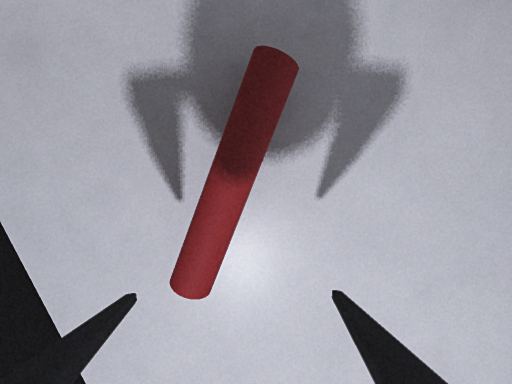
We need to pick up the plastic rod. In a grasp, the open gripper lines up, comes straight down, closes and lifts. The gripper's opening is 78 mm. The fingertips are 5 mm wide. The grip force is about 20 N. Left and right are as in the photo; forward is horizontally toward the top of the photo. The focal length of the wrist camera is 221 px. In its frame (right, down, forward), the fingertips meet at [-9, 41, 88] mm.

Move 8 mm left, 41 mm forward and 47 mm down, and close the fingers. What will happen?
It's held firmly, and lifts cleanly.

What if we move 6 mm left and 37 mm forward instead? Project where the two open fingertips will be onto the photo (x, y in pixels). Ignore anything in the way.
[112, 207] and [320, 203]

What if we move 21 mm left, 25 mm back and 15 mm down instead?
[113, 324] and [274, 321]

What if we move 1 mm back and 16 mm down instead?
[155, 277] and [320, 275]

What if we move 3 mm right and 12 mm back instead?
[146, 324] and [337, 322]

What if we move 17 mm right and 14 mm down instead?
[190, 277] and [358, 275]

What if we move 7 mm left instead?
[118, 297] and [313, 294]
